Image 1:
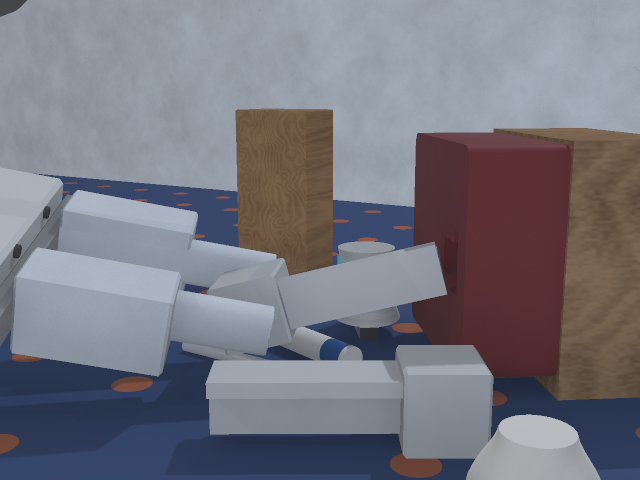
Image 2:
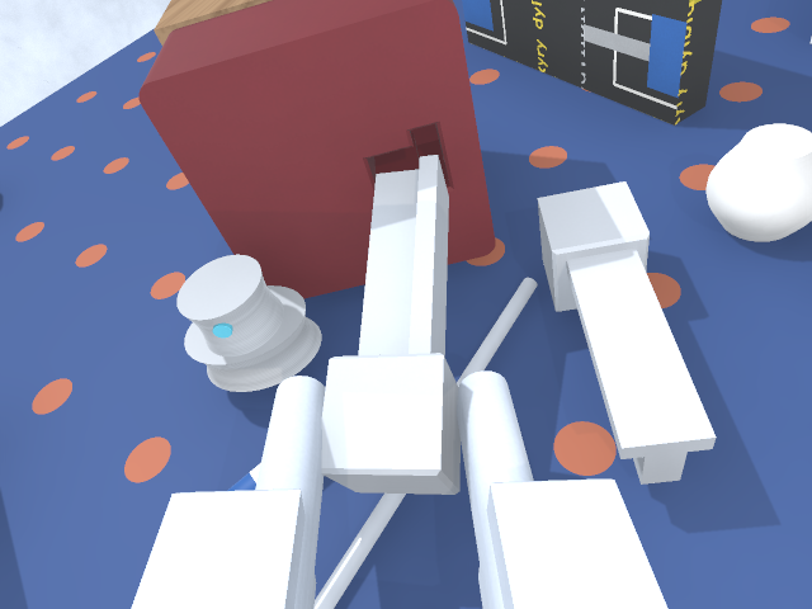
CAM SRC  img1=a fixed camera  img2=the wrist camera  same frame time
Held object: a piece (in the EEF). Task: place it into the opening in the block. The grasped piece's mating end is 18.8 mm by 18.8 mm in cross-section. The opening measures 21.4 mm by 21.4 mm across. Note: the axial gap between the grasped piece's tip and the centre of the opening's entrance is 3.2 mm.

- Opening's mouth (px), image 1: (448, 256)
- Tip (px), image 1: (440, 263)
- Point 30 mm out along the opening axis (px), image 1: (367, 258)
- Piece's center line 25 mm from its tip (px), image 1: (374, 278)
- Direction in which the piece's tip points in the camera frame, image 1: [0.96, -0.23, -0.17]
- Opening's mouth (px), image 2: (408, 167)
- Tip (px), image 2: (411, 180)
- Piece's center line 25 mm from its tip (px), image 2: (406, 254)
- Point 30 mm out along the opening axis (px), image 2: (418, 232)
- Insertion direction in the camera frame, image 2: [-0.09, -0.72, 0.69]
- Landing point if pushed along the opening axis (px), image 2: (410, 174)
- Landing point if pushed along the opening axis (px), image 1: (448, 262)

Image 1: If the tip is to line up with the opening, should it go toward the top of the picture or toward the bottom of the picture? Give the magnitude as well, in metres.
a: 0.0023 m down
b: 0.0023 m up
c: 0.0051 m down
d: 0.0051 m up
b

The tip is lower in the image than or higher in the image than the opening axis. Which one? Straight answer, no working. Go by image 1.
Lower

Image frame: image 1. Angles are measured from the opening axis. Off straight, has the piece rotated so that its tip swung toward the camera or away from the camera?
Toward the camera

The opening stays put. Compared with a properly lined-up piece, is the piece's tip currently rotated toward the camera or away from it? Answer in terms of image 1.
The tip is rotated 15° toward the camera.

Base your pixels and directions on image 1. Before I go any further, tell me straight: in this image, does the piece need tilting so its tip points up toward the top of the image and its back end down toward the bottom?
No

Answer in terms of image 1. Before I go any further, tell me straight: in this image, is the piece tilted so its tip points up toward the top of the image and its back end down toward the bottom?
Yes
